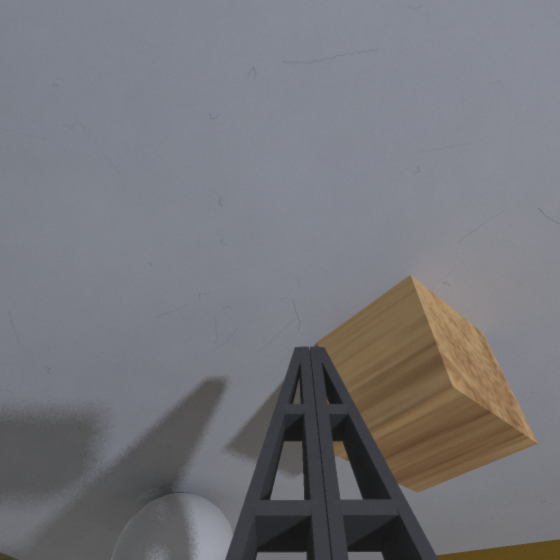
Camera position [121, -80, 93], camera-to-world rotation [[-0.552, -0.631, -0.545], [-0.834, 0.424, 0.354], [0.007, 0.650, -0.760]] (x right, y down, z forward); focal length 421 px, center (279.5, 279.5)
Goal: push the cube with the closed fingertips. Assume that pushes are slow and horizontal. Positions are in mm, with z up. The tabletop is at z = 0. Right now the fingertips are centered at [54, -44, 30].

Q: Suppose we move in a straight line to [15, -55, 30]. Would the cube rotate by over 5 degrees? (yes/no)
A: no

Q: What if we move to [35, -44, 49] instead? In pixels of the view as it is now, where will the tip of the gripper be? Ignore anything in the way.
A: [359, 466]

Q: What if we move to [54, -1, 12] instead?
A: [181, 358]

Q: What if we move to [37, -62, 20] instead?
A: [400, 332]

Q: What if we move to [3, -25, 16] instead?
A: [336, 421]

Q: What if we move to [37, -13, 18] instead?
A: [247, 389]

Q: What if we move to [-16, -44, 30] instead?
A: [421, 470]

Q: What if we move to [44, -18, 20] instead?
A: [246, 376]
